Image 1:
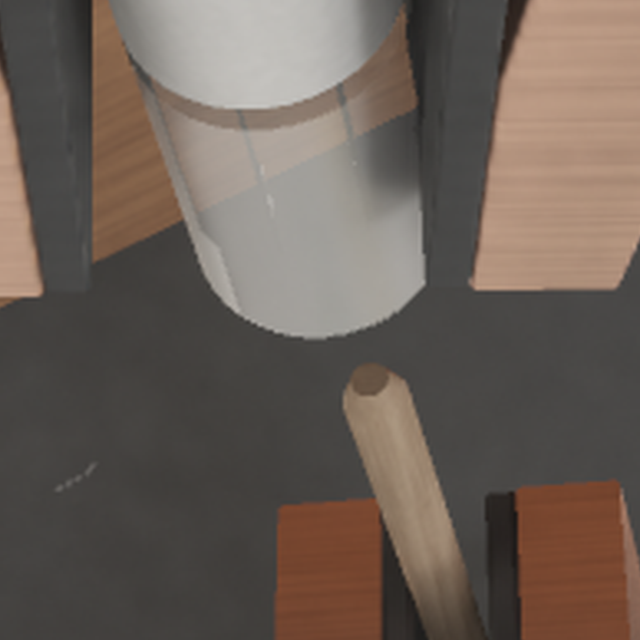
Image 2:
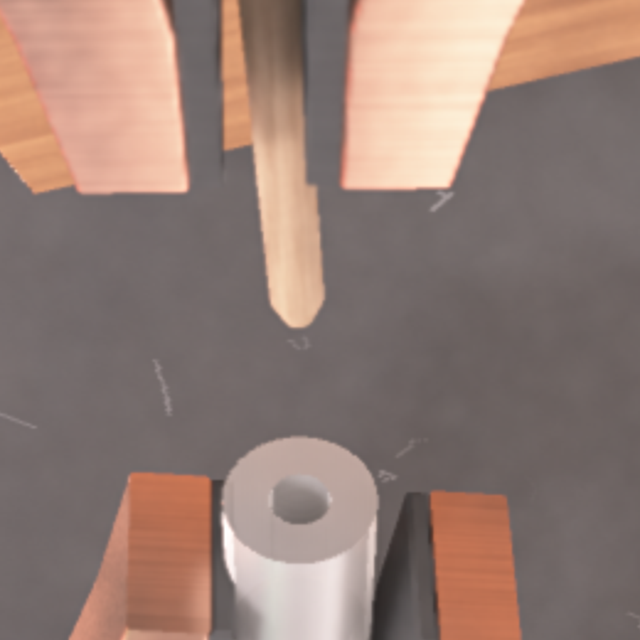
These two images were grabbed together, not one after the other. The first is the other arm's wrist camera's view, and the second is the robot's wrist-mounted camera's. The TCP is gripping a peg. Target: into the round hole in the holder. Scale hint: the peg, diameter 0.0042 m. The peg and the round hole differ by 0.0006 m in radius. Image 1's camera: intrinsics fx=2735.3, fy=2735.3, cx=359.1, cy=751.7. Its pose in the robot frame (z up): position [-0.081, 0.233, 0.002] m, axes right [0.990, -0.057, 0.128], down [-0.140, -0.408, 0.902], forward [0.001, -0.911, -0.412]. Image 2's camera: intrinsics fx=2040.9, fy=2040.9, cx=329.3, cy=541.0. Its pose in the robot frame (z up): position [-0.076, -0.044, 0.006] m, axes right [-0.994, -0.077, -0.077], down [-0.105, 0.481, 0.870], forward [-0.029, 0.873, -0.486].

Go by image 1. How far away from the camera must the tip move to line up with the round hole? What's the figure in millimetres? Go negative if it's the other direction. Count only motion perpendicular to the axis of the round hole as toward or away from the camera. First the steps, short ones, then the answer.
Image 1: tip at (369, 379), round hole at (321, 222)
Image 2: tip at (298, 315), round hole at (299, 499)
Let g be the gap along the axis, d the offset away from image 1's camera, and s the offset to the right in image 1
s ≈ 0.4 mm
In image 1 it looks 9.9 mm out along the axis: 0.51 g - 0.86 d = 9.9
In image 2 it looks 14.6 mm out along the axis: 0.58 g + 0.81 d + 0.14 s = 14.6
Solving: g = 22.5 mm, d = 1.8 mm
Answer: -1.8

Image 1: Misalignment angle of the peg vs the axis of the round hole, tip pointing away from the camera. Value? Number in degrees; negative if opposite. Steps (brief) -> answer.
Tip at (369, 379)
30 mm back along its center line: (440, 587)
If it were straight, that would be at (416, 566)
The difference has a component of 26.6 px nearer to the camera
At about 12.88 px/mm, that's 26.6 / 12.88 = 2.1 mm
Its tail end leans asin(2.1 / 30) = 4° that way, so its tip points further from the camera
Answer: 4

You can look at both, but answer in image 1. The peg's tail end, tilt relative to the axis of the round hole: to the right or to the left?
Right

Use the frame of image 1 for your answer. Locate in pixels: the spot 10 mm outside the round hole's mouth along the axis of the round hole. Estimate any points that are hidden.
(344, 310)

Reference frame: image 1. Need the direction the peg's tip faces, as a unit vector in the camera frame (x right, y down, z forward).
[-0.17, -0.37, -0.91]

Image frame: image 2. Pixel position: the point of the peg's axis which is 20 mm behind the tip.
(283, 146)

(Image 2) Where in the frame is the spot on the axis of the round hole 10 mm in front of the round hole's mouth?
(299, 430)

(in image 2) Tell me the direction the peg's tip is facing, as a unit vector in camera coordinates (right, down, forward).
[0.04, 0.51, 0.86]

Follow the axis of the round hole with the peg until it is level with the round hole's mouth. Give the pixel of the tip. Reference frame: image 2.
(299, 481)

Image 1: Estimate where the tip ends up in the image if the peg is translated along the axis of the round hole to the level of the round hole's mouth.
(321, 190)
